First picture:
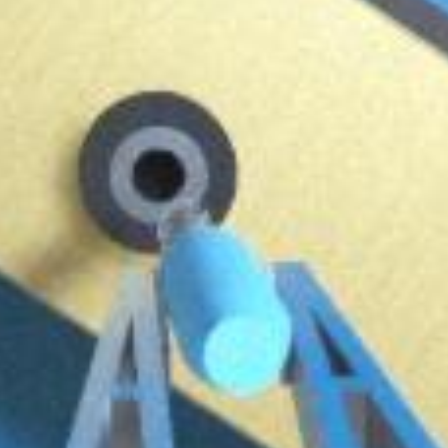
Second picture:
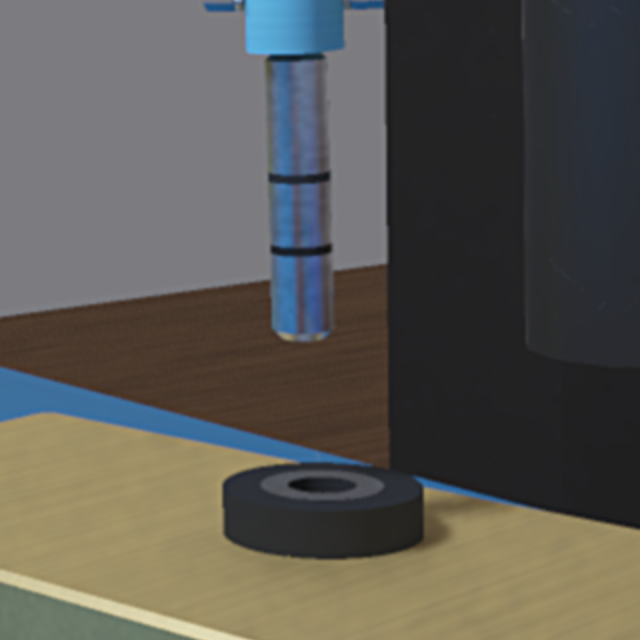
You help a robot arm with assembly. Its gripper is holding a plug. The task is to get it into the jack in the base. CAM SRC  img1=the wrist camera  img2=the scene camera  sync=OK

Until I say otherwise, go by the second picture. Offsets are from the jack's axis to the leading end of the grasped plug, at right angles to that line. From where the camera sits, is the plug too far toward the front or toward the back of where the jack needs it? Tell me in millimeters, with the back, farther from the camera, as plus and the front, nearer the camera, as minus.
+3.1 mm
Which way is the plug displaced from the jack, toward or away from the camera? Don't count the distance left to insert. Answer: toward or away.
away
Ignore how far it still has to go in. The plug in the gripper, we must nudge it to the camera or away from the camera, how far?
To the camera, 3.1 mm.
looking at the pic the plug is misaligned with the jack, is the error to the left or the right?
to the left
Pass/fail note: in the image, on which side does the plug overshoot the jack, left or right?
Left
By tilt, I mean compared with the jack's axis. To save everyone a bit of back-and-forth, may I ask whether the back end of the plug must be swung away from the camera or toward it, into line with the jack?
Away
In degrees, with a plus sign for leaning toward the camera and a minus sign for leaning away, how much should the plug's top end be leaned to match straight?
-2°
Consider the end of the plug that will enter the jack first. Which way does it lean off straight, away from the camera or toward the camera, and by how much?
Away from the camera, 2°
